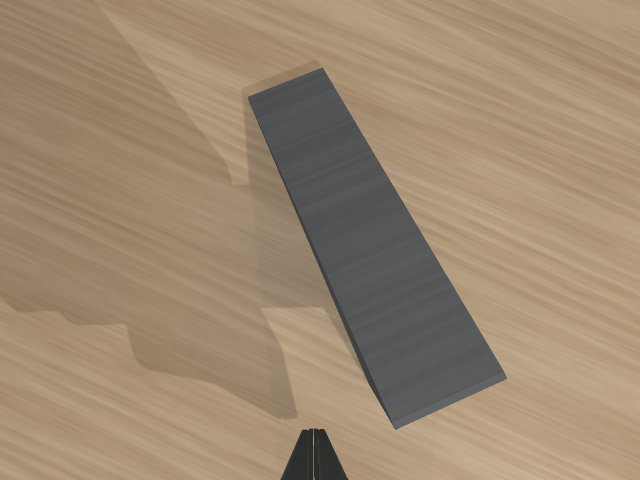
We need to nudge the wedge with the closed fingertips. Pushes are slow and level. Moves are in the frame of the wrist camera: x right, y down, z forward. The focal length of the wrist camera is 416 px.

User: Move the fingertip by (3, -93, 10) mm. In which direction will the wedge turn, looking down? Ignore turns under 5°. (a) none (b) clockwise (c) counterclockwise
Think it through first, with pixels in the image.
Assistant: The push goes from (313, 449) to (323, 176).
In the image, it goes mostly up.
The center of mass is at (369, 261).
The push's line passes left of the center of mass.
Pushing up, left of the center of mass, turns it clockwise.
Answer: b
